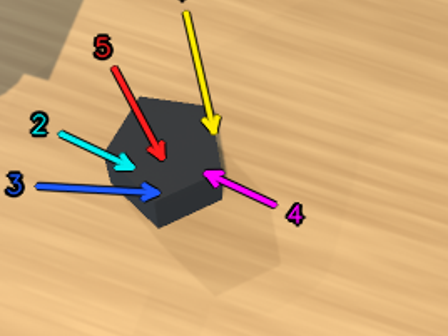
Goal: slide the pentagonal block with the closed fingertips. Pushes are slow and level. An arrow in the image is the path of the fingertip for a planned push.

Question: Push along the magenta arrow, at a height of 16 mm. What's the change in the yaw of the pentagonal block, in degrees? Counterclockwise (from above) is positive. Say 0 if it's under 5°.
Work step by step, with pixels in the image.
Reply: The push goes from [274, 204] to [206, 173].
In the image, it goes mostly left.
The center of mass is at [167, 160]. Projected to the push's height, it's at [167, 154].
The push's line passes through the center of mass.
Pushing left, through the center of mass, slides it with almost no turn.
Answer: 0
